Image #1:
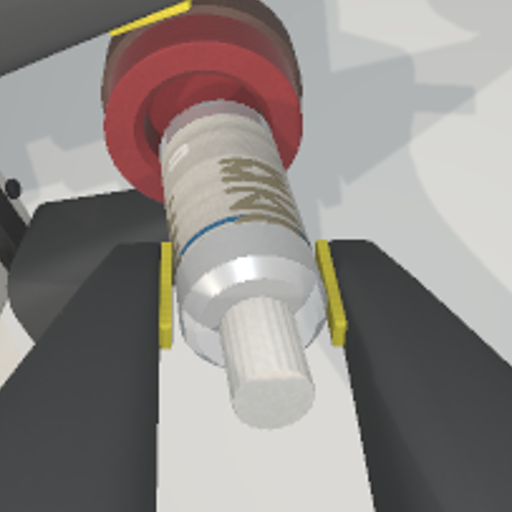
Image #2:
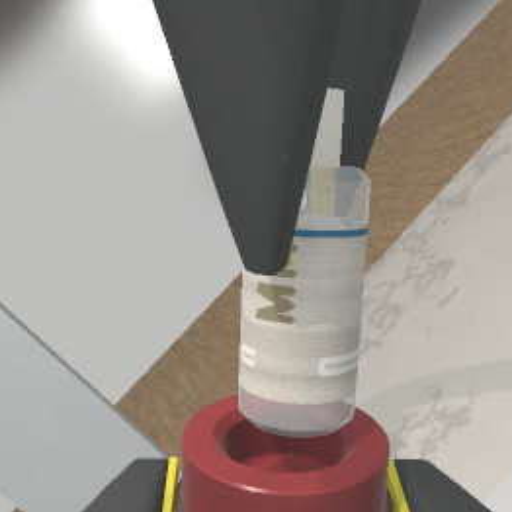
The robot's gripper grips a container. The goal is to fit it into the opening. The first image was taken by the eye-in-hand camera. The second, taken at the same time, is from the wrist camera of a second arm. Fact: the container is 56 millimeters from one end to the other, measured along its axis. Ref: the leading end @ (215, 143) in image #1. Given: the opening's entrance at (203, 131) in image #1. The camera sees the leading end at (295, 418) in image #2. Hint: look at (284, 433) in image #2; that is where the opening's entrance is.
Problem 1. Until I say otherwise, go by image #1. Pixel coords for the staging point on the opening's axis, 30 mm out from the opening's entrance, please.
(208, 239)

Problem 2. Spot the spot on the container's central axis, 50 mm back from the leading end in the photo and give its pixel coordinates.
(264, 358)

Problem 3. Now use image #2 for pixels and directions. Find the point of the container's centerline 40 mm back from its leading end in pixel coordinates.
(306, 192)

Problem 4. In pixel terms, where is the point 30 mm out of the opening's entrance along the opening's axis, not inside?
(288, 270)

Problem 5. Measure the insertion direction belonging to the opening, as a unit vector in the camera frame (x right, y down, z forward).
[0.00, 0.96, 0.28]

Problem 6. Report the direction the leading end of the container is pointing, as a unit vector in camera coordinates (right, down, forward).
[-0.03, 0.98, 0.20]

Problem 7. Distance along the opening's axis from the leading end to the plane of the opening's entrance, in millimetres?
2 mm

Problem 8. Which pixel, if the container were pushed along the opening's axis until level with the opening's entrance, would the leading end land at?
(294, 429)

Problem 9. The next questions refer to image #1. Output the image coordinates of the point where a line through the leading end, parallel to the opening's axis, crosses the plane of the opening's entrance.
(214, 136)

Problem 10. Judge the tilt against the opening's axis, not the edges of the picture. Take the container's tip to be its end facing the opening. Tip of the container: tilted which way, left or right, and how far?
5° to the left

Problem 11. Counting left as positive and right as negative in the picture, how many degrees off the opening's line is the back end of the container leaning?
-5°

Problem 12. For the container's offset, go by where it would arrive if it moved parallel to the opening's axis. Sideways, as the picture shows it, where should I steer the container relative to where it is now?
Further left

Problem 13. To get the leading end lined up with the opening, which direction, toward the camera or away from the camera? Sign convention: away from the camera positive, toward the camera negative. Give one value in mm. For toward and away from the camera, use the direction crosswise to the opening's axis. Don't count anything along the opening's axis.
-1

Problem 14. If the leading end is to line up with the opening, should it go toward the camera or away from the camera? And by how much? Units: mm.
Toward, 1 mm

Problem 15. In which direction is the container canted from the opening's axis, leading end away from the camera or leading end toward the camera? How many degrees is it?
0 deg

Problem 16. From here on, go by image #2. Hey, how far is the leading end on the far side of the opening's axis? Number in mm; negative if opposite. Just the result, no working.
2

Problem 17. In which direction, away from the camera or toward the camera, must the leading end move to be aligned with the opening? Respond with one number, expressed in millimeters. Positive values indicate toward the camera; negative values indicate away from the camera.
2
